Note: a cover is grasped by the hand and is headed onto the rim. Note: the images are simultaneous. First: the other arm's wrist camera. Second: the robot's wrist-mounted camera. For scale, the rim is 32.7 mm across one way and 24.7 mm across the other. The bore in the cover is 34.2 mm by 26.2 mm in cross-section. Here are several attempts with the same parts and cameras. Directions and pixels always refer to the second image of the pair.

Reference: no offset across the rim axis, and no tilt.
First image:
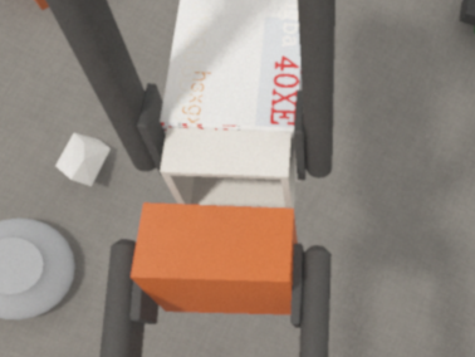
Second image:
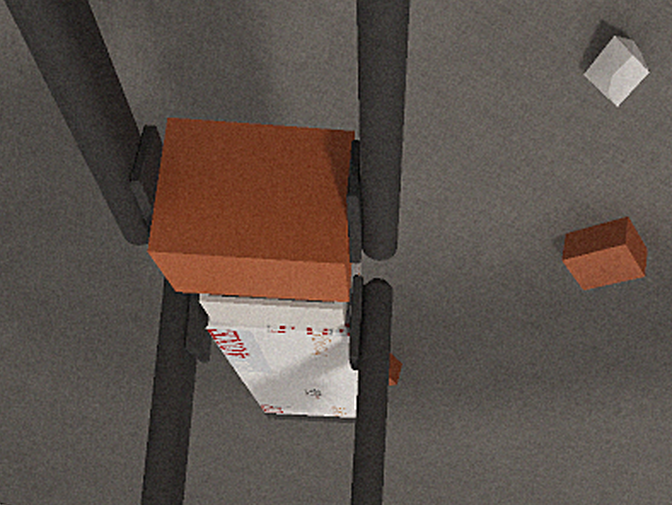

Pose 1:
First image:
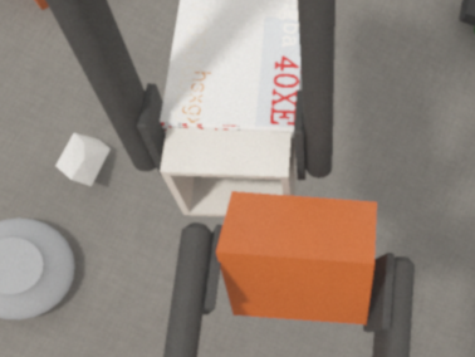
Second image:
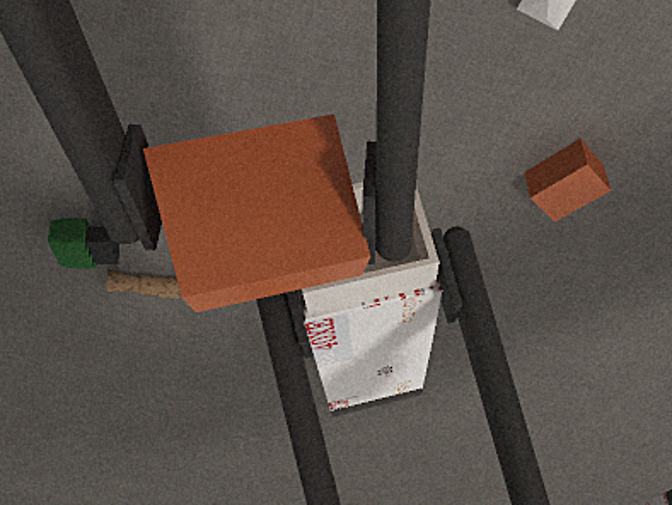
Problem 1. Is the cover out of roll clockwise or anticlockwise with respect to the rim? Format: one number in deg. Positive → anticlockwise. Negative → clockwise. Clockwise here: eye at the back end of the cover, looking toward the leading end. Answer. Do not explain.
+0.7
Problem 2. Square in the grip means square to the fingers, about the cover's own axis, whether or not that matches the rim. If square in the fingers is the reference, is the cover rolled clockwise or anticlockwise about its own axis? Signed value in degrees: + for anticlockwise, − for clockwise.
+17.6
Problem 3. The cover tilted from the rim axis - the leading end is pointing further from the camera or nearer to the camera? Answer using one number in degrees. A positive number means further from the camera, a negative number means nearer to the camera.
+14.3
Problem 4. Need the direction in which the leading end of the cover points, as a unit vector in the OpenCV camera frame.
[-0.18, 0.02, 0.98]

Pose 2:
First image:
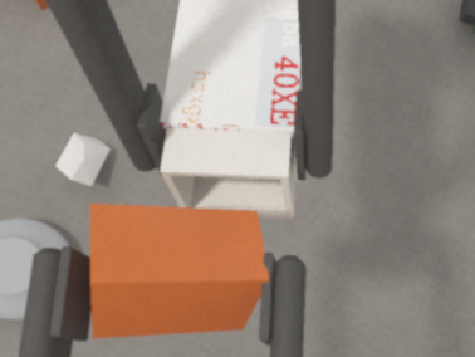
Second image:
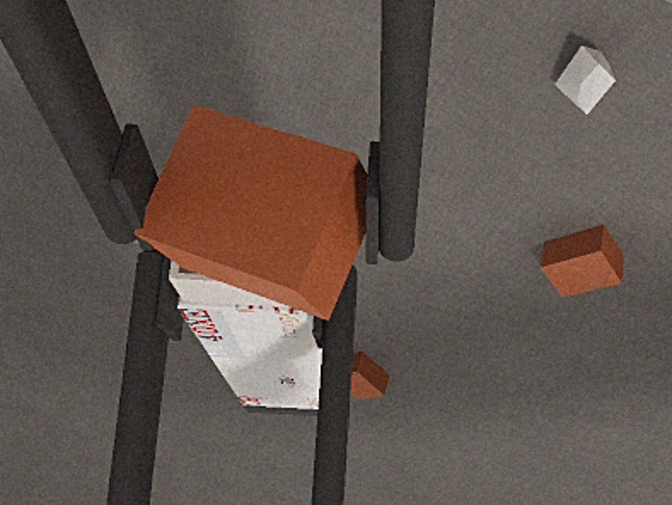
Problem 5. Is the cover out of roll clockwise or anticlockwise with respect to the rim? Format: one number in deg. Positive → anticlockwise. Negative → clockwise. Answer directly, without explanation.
-20.3
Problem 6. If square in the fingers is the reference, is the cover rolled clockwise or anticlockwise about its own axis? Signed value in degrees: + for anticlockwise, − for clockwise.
-19.5
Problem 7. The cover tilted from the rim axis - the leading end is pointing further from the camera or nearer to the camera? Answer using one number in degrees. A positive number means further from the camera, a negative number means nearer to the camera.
+1.1
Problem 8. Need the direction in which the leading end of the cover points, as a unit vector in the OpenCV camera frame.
[0.17, 0.18, 0.97]

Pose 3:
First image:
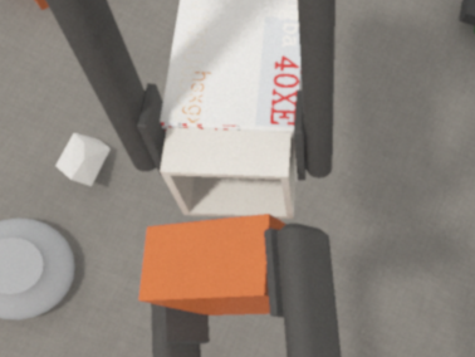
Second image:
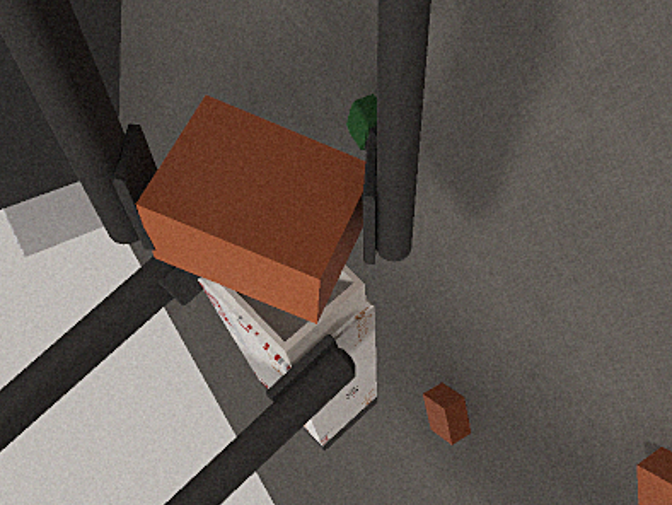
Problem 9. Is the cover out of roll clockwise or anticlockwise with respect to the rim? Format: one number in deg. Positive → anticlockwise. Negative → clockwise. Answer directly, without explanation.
+24.9
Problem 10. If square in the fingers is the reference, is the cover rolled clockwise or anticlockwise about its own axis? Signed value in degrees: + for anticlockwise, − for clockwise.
-18.0
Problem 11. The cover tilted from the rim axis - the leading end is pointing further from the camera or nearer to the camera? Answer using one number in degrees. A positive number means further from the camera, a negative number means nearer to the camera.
-3.1
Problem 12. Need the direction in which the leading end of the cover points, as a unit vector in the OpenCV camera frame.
[-0.17, 0.33, 0.93]
